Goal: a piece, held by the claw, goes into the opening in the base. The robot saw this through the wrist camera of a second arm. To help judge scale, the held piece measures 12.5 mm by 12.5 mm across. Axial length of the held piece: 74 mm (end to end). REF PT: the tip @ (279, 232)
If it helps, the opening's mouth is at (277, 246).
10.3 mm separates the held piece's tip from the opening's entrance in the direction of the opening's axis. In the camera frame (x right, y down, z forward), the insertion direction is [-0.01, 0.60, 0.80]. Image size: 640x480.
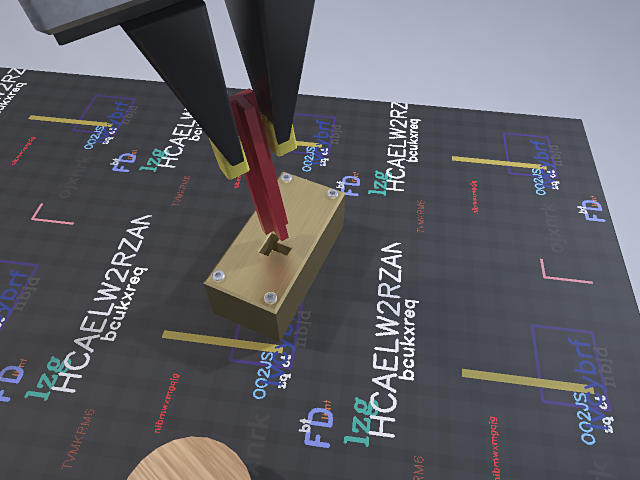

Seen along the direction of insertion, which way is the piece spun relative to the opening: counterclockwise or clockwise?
It's spun clockwise.
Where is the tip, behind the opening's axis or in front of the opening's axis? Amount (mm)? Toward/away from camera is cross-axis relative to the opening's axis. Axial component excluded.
0.8 mm behind
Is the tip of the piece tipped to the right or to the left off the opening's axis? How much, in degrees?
7 deg right
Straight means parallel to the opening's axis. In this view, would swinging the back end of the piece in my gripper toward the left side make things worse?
Yes
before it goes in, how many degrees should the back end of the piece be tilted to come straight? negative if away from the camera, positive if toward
+5°
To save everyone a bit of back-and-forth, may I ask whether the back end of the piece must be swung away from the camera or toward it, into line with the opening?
Toward
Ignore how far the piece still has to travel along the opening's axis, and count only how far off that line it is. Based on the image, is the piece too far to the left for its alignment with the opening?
No
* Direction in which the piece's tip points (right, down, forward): [0.12, 0.64, 0.75]
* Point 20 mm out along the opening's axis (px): (274, 221)
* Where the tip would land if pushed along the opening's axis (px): (280, 244)
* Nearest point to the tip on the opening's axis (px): (275, 234)
